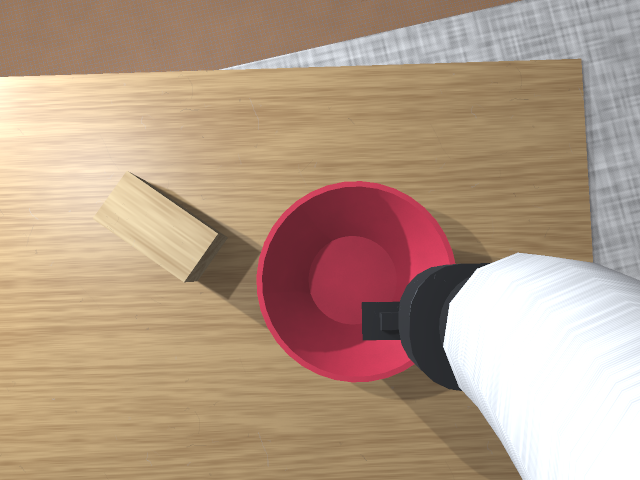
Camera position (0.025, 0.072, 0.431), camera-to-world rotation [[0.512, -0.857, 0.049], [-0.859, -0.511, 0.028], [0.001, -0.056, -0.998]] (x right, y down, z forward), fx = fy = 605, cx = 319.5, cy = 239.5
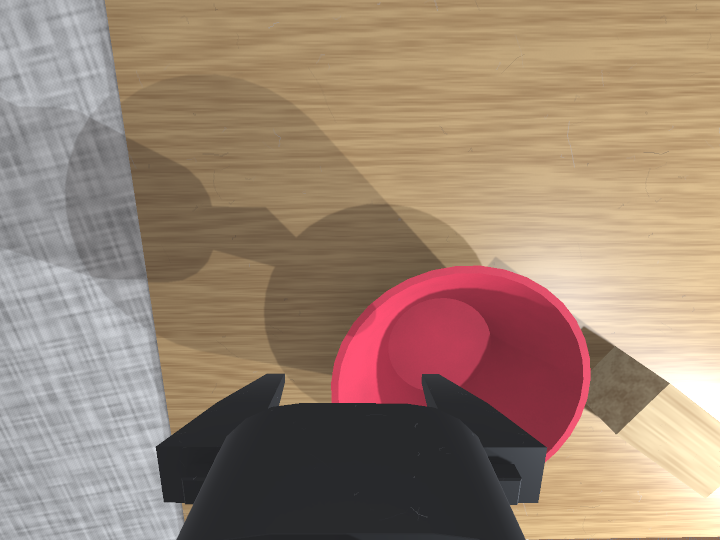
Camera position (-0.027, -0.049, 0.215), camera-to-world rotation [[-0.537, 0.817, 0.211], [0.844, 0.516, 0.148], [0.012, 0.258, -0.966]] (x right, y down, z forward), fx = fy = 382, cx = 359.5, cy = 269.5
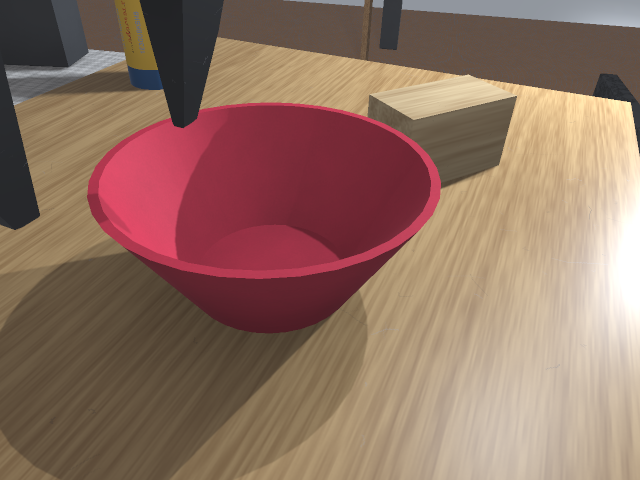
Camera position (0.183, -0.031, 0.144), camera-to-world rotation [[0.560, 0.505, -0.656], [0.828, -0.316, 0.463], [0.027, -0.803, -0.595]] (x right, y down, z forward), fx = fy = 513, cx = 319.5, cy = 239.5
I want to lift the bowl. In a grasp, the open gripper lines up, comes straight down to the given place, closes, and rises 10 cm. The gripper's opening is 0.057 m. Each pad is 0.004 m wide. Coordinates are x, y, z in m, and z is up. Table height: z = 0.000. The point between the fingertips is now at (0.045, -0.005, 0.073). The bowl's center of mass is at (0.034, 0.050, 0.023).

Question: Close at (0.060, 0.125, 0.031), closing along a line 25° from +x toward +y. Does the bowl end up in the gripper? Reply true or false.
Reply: false
